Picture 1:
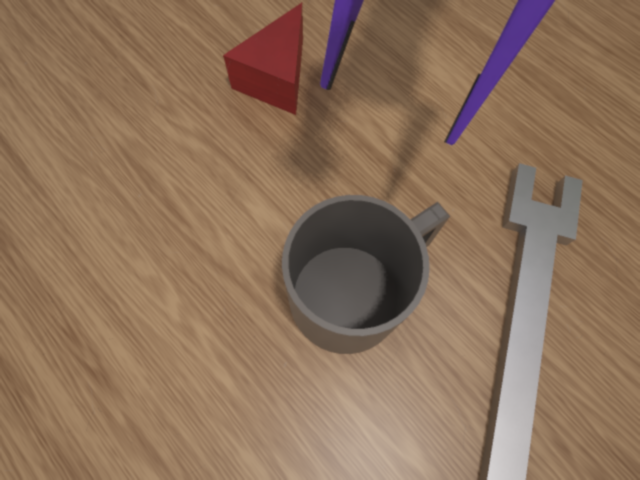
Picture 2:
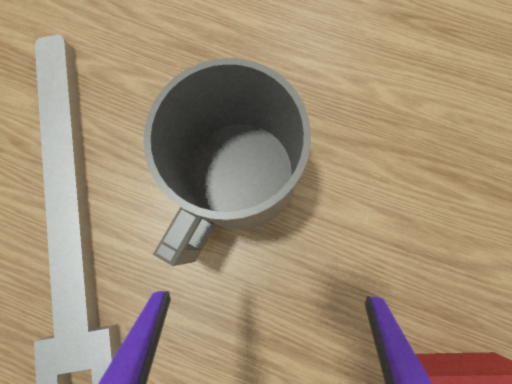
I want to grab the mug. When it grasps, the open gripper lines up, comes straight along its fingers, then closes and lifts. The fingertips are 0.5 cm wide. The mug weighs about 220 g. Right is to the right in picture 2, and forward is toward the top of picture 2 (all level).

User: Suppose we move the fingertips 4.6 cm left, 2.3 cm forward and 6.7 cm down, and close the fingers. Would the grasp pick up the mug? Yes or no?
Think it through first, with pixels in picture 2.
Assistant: Open fingertips: [125, 235] and [246, 237]
Their height above the table: 5.3 cm
Way in: clear.
The fingers overlap it by 2.1 cm from their tips.
Width at the pads: 1.4 cm
Once gripped, the pads press on it head-on.
Weight: about 220 g
Center of mass: [231, 169]
The pads can hold that.
Answer: Yes

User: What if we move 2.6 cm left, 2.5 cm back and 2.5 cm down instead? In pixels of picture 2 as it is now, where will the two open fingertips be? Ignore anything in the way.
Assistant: [121, 349] and [285, 354]

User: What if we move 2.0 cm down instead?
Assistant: [184, 288] and [351, 292]
